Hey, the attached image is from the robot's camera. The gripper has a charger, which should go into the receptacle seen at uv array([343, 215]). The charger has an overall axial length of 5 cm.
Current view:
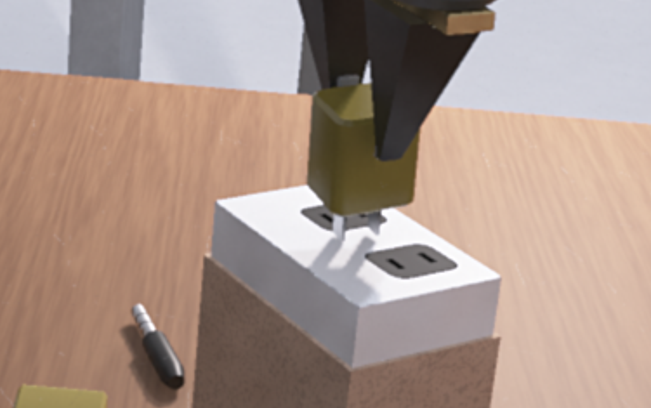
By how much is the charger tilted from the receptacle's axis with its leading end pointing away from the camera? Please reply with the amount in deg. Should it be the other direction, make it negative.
6
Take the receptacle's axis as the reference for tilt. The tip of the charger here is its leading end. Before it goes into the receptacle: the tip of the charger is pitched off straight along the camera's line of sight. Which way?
Away from the lens
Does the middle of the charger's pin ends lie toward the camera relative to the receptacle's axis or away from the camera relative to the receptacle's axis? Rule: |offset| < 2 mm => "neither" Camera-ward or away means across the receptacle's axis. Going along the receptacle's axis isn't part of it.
Toward
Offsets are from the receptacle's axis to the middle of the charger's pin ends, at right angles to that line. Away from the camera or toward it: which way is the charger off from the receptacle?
toward
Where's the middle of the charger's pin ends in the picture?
(356, 234)
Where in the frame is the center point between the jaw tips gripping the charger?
(364, 140)
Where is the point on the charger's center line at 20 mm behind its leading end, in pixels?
(360, 182)
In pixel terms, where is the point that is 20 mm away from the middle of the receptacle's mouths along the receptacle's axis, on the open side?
(349, 161)
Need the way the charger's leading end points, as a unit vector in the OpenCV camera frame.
[-0.01, 0.90, 0.44]
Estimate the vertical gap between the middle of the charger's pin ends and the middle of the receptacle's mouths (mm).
1 mm
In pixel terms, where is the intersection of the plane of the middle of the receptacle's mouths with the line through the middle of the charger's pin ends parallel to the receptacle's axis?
(356, 237)
